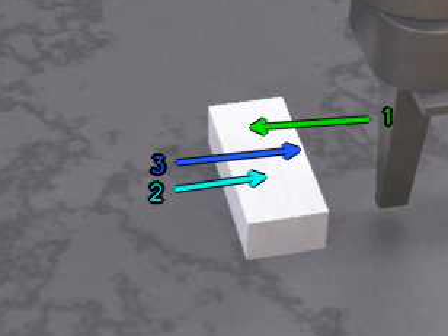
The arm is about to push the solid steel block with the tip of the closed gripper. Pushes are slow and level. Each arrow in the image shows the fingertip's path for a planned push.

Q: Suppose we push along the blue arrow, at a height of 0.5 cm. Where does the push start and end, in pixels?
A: From (178, 162) to (297, 149)

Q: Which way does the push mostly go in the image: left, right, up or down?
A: right

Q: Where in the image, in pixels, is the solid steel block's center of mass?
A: (265, 175)

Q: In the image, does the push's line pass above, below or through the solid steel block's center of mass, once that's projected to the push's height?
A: Above it

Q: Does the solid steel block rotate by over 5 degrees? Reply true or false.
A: true
